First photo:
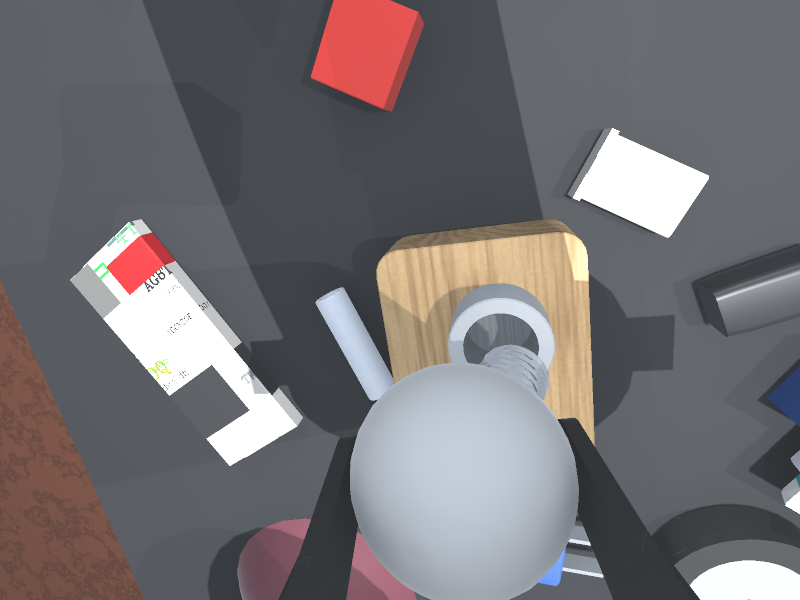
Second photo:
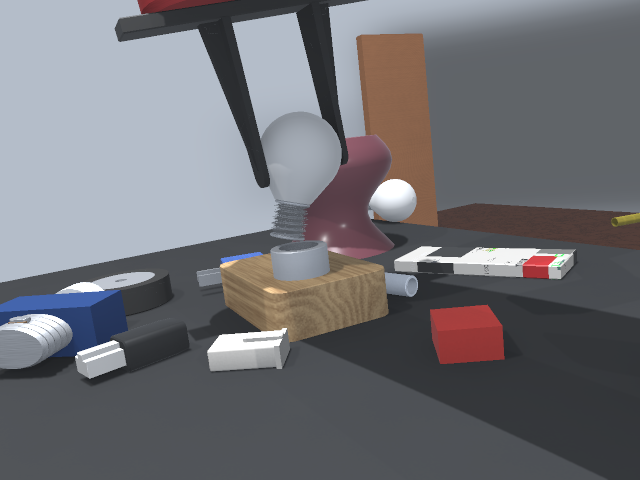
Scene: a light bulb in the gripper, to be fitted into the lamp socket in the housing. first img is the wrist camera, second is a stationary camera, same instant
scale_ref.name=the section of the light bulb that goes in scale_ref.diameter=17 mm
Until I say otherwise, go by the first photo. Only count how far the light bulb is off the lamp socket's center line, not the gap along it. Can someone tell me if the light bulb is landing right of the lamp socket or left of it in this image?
It's landing right of it.
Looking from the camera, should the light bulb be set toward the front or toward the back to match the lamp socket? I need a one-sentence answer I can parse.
It should be set toward the front.
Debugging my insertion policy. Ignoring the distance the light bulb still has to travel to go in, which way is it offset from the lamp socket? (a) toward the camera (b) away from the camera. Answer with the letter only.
b
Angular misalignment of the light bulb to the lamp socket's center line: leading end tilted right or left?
Right
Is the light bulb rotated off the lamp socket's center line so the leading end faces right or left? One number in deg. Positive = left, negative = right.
-17
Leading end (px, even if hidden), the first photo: [514, 374]
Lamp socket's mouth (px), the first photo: [500, 347]
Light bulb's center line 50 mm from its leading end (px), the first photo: [436, 517]
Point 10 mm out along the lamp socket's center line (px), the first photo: [501, 365]
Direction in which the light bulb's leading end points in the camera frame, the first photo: [0.46, -0.29, 0.84]
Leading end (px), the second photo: [287, 237]
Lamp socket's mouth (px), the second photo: [298, 246]
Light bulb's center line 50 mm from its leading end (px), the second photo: [303, 130]
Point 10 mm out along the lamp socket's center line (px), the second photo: [295, 224]
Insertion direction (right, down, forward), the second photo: [0.11, 0.98, 0.18]
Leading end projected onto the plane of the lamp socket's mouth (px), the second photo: [288, 245]
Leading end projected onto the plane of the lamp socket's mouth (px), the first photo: [513, 367]
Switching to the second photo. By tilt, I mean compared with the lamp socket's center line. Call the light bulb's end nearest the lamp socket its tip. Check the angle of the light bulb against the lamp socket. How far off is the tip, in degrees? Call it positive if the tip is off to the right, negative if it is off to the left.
-16°
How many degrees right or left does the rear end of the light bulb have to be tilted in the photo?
16° left.
